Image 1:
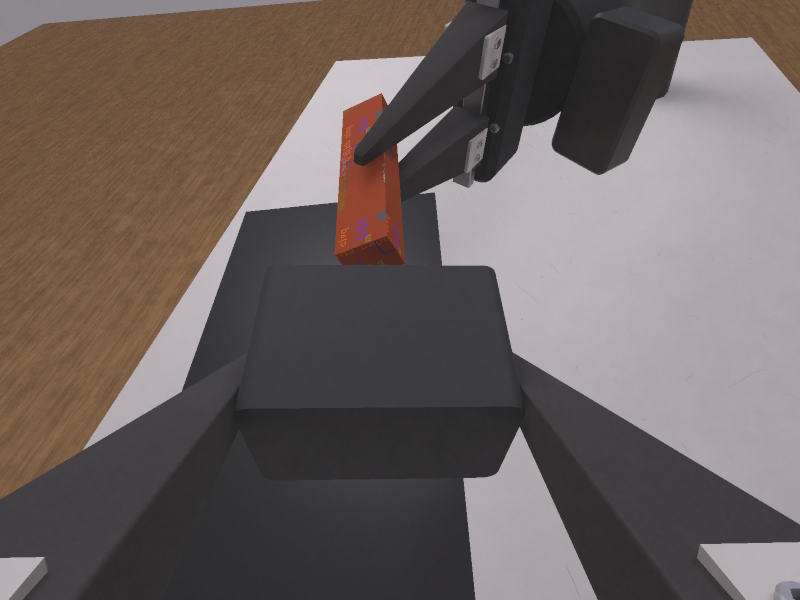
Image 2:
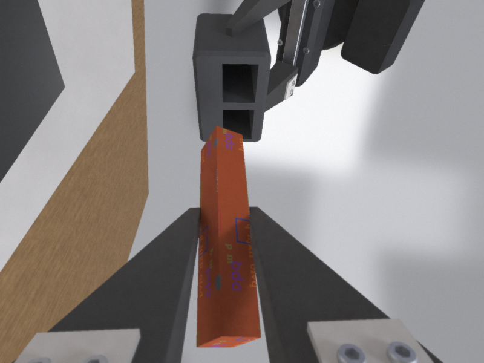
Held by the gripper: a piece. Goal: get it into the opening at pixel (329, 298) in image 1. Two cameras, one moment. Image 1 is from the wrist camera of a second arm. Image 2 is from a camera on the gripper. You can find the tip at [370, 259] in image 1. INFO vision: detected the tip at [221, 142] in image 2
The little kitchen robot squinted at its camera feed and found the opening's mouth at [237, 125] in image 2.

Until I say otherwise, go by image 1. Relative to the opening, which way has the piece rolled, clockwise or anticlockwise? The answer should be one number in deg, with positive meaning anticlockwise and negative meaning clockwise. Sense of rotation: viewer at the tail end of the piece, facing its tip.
-26
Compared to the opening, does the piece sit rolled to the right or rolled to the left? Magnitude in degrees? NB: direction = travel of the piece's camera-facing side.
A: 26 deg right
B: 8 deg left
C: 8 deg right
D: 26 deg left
D
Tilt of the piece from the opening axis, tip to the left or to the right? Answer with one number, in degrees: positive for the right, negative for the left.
+1
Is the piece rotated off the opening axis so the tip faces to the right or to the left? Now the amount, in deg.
Right, 1 deg
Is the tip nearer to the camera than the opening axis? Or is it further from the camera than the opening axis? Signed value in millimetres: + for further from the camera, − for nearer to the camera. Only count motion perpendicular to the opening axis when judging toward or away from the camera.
+8.6
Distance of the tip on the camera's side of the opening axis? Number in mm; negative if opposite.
-8.6
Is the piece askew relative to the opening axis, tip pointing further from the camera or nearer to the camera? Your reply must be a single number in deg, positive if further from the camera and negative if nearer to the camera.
+1
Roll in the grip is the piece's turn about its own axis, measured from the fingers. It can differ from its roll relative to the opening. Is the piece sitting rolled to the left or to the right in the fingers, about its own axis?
Left
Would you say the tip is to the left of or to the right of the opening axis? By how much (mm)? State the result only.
Right, 11.3 mm
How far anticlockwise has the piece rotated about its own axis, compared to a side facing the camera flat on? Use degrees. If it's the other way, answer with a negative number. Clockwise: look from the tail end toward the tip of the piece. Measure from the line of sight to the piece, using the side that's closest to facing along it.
-27
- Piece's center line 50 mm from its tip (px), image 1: [369, 166]
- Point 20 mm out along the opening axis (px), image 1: [334, 248]
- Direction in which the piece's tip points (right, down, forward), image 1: [0.04, 0.77, -0.63]
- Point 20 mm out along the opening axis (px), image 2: [239, 150]
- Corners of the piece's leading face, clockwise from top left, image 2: [216, 125], [242, 134], [225, 157], [200, 150]
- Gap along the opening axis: 25.0 mm
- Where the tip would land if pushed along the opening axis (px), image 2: [221, 110]
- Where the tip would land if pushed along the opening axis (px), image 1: [369, 320]
